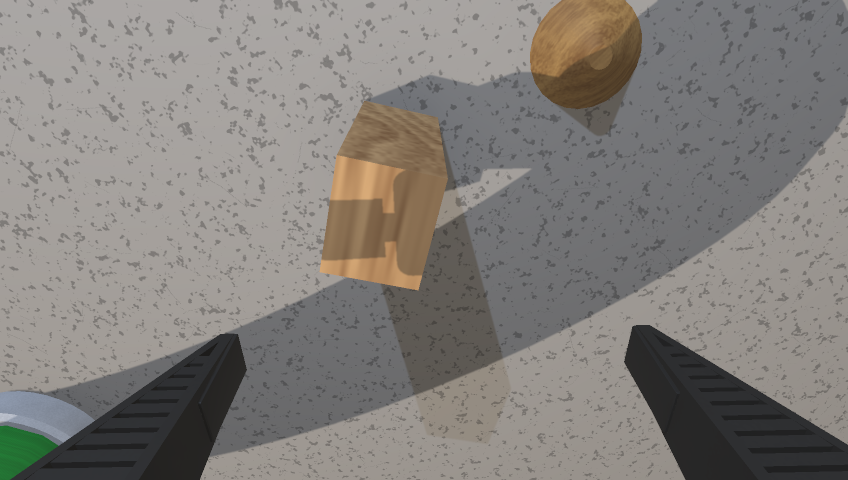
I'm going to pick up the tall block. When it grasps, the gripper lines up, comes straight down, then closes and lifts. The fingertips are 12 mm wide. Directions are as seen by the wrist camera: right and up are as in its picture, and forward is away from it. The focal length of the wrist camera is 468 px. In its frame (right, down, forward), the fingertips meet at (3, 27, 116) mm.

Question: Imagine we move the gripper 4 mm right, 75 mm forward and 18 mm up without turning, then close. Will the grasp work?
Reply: No

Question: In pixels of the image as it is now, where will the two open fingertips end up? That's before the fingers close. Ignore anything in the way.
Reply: (325, 263) and (558, 259)

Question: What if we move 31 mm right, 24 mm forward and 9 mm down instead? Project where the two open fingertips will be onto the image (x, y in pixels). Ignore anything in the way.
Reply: (377, 361) and (694, 354)
